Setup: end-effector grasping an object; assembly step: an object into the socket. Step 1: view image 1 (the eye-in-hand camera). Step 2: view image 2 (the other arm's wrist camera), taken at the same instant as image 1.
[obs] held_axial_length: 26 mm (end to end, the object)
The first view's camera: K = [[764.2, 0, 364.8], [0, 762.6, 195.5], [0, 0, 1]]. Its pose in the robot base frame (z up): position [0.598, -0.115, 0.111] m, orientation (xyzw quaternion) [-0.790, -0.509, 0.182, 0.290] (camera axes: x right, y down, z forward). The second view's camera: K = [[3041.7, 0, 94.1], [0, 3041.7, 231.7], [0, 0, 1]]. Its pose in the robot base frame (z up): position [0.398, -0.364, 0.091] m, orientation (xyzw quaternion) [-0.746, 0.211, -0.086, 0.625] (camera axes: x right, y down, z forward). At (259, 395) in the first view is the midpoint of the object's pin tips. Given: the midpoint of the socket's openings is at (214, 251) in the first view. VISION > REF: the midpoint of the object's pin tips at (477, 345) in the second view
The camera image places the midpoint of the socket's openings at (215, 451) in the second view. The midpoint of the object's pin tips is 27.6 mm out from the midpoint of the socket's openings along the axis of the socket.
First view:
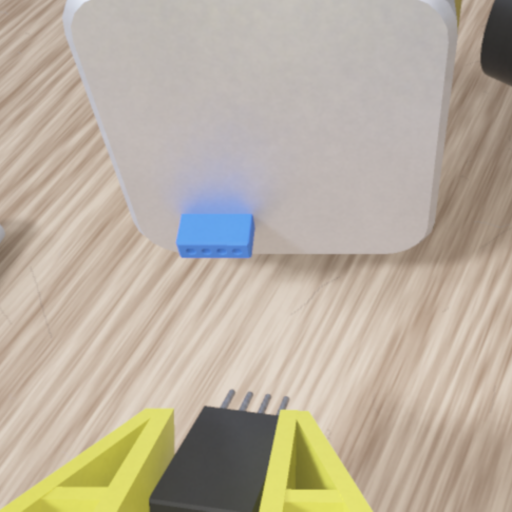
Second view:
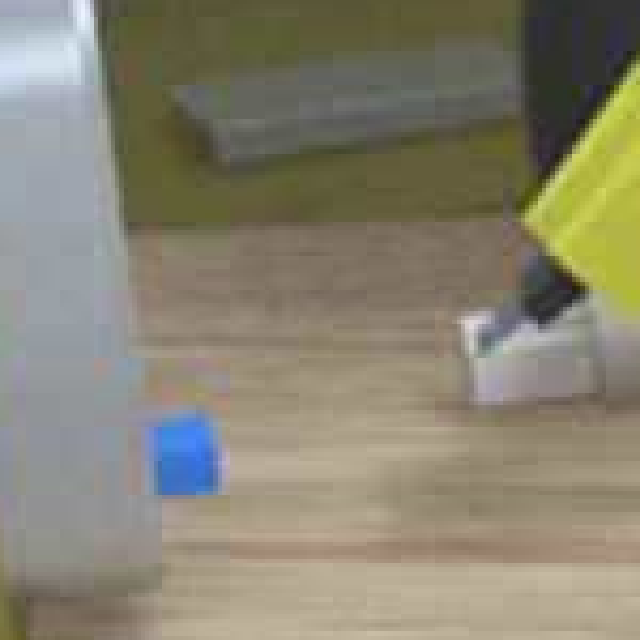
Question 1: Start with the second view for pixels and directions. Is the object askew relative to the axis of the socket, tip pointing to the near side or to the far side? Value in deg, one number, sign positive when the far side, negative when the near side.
+18
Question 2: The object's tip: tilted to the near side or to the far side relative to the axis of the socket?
far side
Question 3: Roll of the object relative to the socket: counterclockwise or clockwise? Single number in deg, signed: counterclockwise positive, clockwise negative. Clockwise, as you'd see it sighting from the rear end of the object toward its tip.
-2
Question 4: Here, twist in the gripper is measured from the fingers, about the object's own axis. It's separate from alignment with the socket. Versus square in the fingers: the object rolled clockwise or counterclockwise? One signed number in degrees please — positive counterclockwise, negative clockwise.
-2
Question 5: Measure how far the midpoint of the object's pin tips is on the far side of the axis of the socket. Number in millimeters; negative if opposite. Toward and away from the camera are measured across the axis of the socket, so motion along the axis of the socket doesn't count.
+8.8
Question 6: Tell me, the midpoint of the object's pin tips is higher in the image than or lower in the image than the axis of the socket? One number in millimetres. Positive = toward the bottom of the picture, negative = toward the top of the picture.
-7.0
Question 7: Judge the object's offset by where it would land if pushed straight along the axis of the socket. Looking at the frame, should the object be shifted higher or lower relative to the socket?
Lower
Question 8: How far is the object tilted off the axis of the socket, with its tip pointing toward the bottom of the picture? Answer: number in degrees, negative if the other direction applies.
+30
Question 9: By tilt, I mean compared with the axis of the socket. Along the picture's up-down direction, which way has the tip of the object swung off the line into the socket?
Downward
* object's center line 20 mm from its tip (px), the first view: (214, 487)
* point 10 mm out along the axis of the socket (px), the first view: (206, 303)
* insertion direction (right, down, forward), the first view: [0.00, -0.77, 0.64]
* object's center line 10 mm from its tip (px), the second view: (555, 282)
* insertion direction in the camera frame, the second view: [-0.99, 0.14, 0.01]
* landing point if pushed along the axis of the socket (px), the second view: (204, 382)
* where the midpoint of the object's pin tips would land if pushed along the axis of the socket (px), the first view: (274, 235)
